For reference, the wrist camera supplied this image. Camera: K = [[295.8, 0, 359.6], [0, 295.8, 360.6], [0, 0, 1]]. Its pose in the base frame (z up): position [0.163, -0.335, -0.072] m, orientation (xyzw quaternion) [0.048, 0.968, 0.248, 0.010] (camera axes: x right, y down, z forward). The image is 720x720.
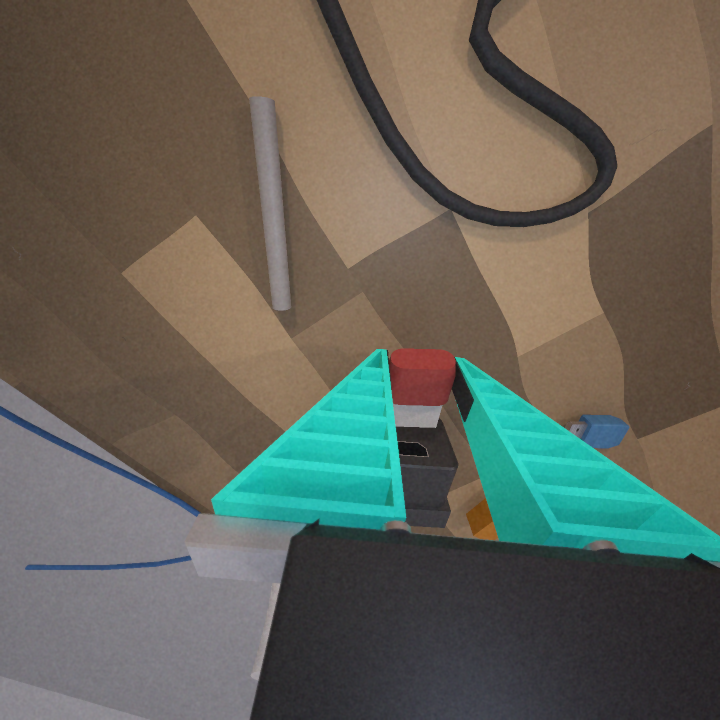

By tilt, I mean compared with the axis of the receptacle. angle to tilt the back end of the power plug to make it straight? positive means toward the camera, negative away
-14.8°

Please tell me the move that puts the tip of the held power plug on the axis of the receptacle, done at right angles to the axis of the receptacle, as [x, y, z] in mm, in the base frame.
[0.0, 0.0, -0.2]

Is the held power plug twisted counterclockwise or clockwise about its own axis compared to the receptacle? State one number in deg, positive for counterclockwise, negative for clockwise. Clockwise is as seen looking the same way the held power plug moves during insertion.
-2.1

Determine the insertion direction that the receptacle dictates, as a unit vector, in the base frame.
[0.20, 0.98, 0.00]

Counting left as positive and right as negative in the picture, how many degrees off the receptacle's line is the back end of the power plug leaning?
1.7°

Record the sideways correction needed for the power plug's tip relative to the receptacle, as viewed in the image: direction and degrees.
Left, 1.7°
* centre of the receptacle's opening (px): (404, 448)
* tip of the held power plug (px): (411, 419)
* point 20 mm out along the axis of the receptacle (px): (412, 416)
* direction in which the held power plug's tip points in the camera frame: [0.00, 0.74, 0.67]
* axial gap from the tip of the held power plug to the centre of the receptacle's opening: 18.1 mm
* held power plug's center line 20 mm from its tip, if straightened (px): (420, 383)
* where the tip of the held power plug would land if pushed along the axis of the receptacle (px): (404, 448)
